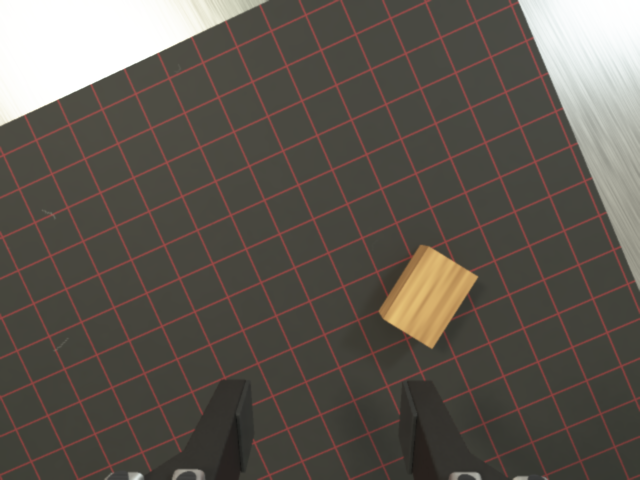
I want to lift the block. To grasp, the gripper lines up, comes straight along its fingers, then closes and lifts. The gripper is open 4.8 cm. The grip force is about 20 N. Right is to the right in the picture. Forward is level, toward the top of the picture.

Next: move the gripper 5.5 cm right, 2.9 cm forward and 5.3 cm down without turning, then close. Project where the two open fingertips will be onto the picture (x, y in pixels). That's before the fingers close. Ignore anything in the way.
[392, 290] and [495, 290]

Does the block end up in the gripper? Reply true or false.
false
